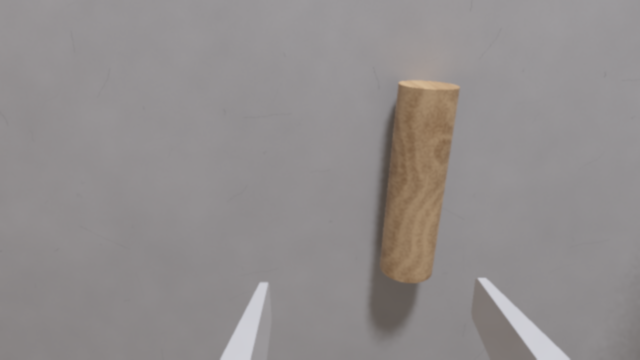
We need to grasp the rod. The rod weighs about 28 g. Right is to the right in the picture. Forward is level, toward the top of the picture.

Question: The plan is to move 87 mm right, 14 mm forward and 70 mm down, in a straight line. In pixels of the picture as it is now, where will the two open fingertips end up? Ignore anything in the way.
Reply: (459, 189) and (605, 186)

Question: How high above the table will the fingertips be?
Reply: 1 mm

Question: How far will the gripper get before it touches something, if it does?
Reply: About 73 mm
